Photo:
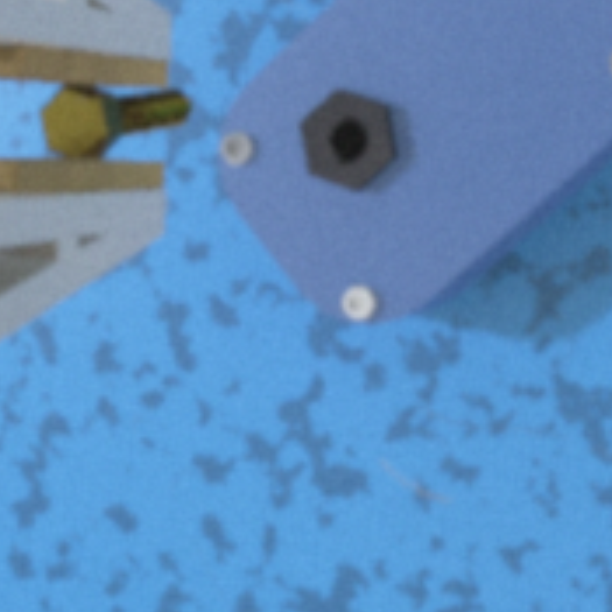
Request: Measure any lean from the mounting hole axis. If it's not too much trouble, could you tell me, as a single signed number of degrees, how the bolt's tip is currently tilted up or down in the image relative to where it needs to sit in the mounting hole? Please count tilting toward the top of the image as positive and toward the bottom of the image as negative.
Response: +5.1°

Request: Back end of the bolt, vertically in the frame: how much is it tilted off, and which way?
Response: 5.1°, down

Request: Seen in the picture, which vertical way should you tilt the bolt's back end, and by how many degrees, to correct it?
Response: Up, 5.1°

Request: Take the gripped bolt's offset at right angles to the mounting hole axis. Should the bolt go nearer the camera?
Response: Yes

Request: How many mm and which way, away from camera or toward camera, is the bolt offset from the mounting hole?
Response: 2.6 mm away from the camera.

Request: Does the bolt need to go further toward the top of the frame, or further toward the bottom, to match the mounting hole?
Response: Further toward the bottom

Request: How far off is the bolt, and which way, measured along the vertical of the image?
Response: 2.9 mm toward the top
